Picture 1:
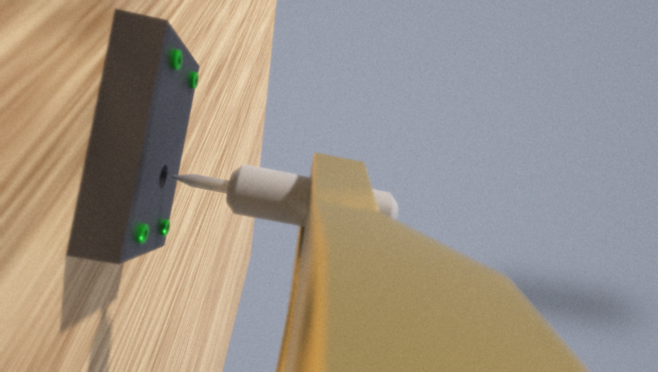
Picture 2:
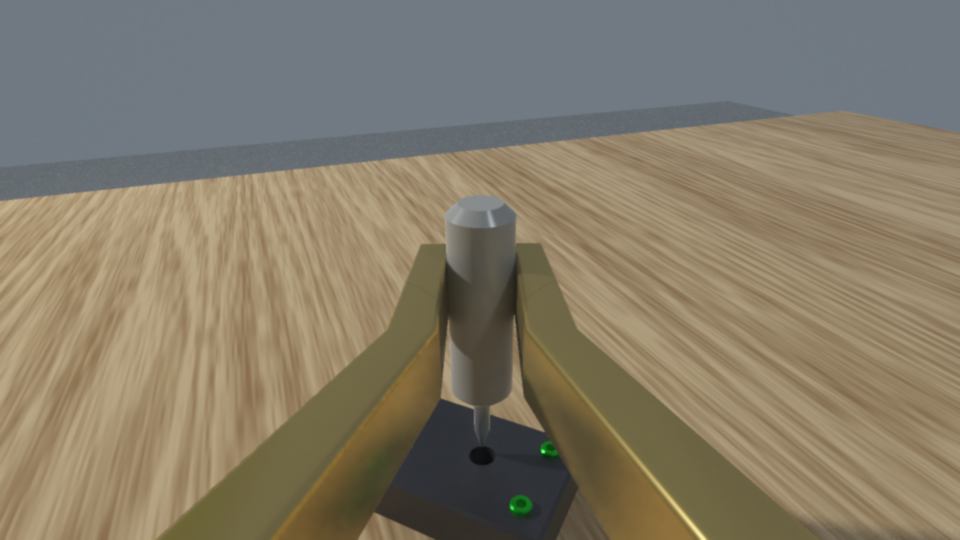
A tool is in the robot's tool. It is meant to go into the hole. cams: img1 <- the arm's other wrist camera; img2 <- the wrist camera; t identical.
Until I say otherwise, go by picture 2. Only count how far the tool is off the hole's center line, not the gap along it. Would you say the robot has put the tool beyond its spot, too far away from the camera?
Yes
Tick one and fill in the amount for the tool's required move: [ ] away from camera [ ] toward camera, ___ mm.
Toward camera, 1 mm
